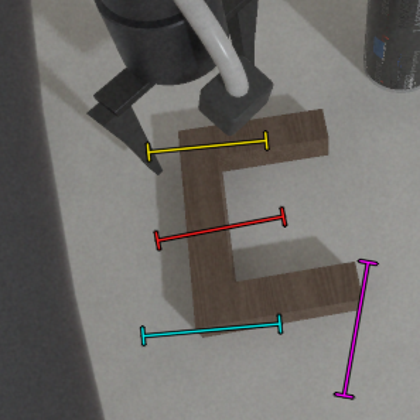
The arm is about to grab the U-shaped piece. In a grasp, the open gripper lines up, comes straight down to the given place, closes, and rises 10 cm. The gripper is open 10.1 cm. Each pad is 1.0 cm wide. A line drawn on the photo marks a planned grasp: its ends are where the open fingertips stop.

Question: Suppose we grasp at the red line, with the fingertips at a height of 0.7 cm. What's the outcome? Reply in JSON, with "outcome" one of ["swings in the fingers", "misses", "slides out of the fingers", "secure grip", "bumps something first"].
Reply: {"outcome": "secure grip"}
